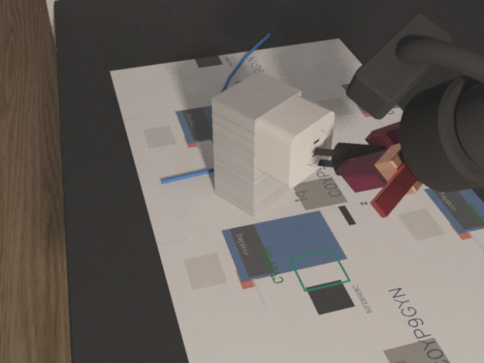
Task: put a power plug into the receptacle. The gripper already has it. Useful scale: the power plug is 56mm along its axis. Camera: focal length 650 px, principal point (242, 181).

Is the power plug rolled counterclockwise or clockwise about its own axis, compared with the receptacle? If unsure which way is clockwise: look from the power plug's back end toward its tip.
Counterclockwise
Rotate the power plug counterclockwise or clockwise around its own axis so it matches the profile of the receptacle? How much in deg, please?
Clockwise, 15 degrees
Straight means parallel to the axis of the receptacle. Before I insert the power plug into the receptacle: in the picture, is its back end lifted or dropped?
Lifted
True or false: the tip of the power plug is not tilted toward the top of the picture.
True
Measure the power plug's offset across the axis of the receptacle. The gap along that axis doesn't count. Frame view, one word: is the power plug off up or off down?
down
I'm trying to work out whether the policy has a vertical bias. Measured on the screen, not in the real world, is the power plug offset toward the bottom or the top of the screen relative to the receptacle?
Bottom
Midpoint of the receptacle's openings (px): (315, 148)
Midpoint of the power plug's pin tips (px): (316, 157)
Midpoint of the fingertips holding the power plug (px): (363, 161)
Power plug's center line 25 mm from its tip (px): (345, 159)
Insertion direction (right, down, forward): [-0.74, -0.43, 0.52]
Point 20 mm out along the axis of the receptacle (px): (336, 158)
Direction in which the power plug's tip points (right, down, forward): [-0.84, -0.10, 0.53]
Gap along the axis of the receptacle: 4 mm
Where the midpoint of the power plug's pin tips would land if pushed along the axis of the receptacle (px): (312, 154)
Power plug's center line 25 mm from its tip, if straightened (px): (342, 170)
